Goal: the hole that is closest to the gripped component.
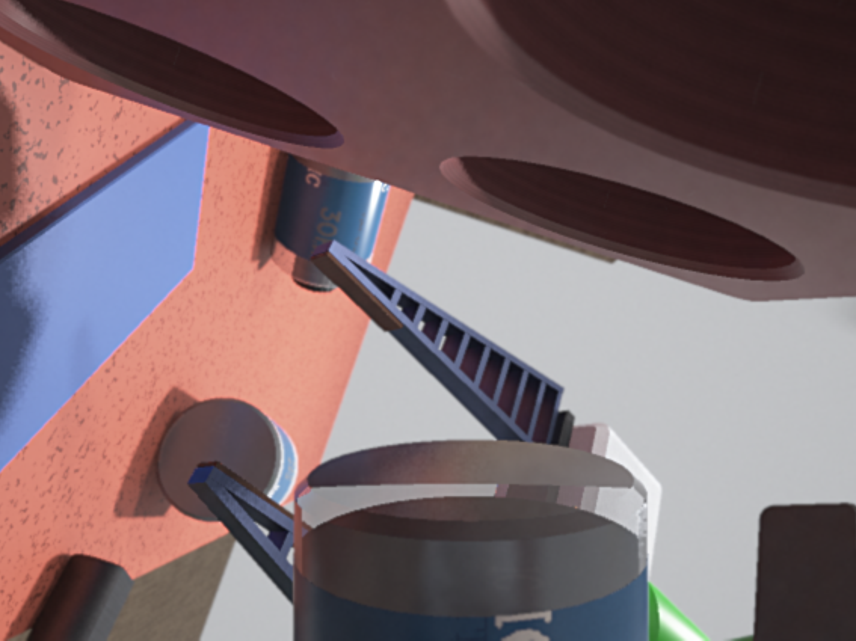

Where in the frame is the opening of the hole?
(613, 224)
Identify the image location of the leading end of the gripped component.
(470, 471)
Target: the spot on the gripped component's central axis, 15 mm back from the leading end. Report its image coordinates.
(470, 565)
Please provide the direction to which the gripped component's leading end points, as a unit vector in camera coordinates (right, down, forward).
[0.00, -1.00, 0.00]
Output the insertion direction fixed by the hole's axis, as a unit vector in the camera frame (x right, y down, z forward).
[0.31, -0.95, 0.05]
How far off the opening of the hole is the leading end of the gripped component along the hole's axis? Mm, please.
48.2 mm
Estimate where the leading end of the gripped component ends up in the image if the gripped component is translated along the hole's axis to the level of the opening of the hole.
(560, 190)
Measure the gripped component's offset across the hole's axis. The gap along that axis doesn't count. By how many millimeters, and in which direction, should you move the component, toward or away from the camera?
16.2 mm away from the camera
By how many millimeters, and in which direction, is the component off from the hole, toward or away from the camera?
16.2 mm toward the camera
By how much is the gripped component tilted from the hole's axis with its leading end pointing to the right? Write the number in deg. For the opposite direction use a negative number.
-18
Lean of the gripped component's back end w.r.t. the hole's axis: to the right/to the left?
right
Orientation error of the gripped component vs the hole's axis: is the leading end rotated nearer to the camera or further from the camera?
nearer
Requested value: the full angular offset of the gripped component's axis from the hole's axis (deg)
18
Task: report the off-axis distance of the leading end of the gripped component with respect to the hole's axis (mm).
19.2
